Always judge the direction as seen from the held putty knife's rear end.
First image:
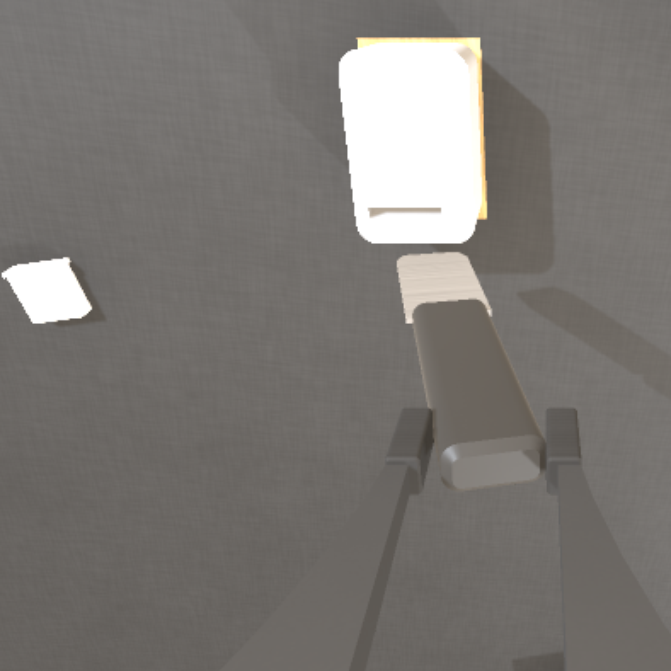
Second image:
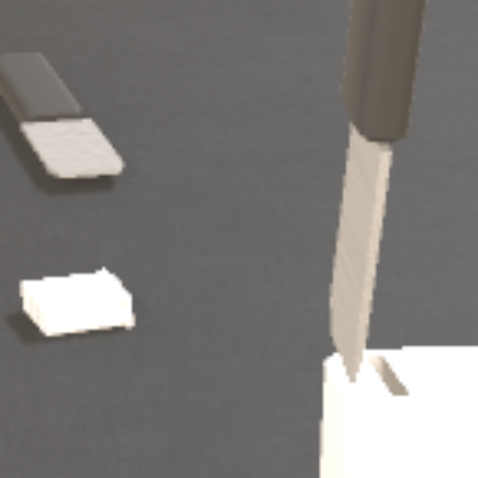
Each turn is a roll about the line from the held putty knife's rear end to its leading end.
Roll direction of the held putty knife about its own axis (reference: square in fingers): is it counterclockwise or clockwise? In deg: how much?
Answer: Counterclockwise, 0.1°
